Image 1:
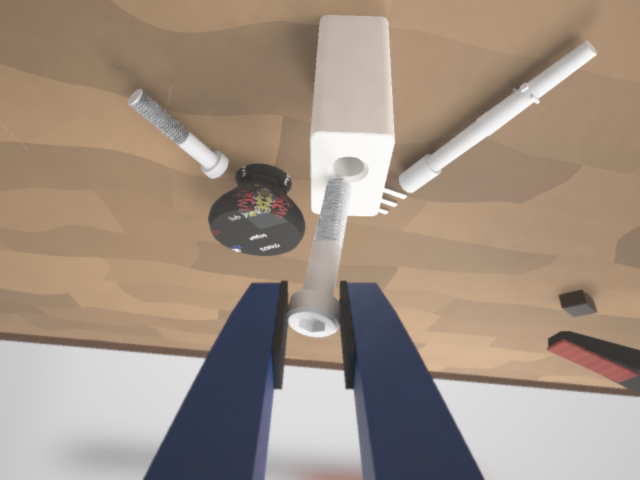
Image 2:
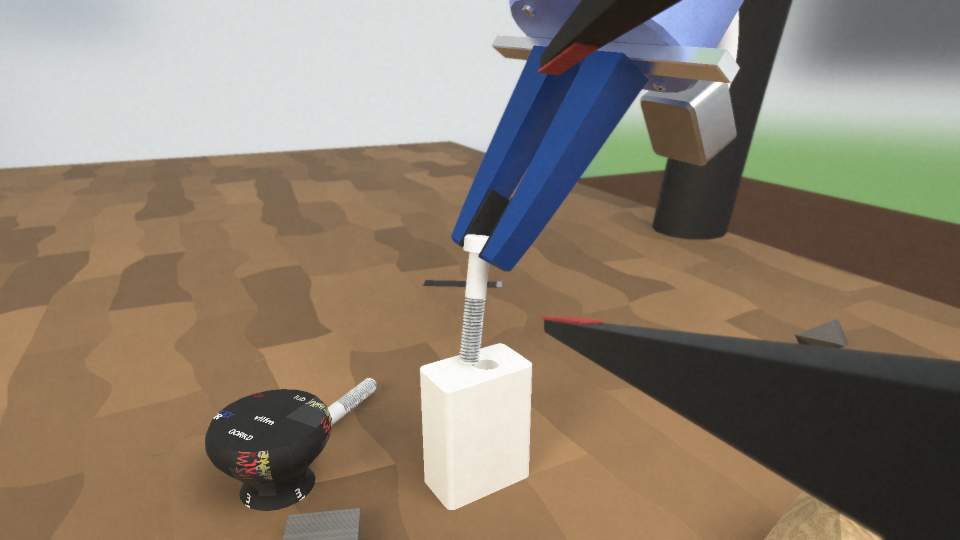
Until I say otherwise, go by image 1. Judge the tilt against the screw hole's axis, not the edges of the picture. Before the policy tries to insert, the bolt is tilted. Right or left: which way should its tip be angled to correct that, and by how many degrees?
Left, 6 degrees

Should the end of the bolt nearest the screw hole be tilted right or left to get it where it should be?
left

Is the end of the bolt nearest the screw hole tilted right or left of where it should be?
right

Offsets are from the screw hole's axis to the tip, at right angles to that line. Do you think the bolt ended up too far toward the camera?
No

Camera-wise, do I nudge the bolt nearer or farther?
nearer

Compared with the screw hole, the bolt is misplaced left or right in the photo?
Left

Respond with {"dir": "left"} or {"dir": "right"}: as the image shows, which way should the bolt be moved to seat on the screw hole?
{"dir": "right"}

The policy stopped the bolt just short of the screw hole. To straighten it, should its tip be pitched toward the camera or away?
Its tip should be pitched toward the camera.

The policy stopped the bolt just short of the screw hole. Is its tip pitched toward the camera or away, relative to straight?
Its tip is pitched away from the camera.

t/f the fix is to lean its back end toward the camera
false
